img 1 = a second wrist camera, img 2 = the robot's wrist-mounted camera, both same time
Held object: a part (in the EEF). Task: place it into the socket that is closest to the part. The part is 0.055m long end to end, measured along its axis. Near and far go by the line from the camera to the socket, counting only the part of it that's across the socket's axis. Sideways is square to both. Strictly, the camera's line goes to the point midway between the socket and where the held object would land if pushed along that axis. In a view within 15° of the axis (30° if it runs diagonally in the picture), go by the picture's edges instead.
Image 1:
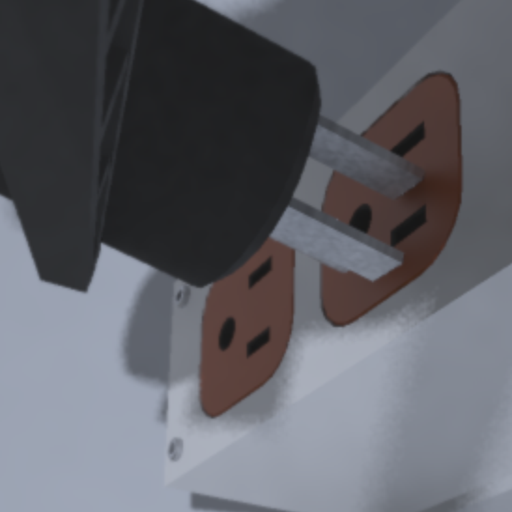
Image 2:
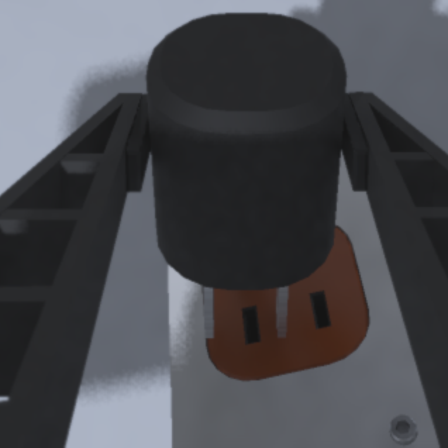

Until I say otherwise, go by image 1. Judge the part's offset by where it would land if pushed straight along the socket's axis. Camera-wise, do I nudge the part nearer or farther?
farther

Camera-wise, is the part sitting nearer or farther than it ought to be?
nearer

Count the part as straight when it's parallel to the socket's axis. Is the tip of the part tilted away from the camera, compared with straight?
No

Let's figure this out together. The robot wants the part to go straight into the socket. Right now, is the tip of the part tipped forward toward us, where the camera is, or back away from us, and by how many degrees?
Forward toward us, 6.8 degrees.

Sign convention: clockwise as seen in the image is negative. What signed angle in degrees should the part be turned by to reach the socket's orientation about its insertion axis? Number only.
5.0

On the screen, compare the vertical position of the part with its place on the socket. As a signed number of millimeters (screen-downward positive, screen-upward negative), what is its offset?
+5.0 mm

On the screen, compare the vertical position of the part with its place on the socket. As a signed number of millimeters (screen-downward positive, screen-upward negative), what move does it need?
-5.0 mm

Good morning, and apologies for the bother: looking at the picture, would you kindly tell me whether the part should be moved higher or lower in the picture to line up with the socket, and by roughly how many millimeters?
Higher, by 5.0 mm

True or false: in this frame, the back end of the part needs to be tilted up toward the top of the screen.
False

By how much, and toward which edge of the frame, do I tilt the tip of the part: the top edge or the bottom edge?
9.7° toward the top edge

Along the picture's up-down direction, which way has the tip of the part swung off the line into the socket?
Downward
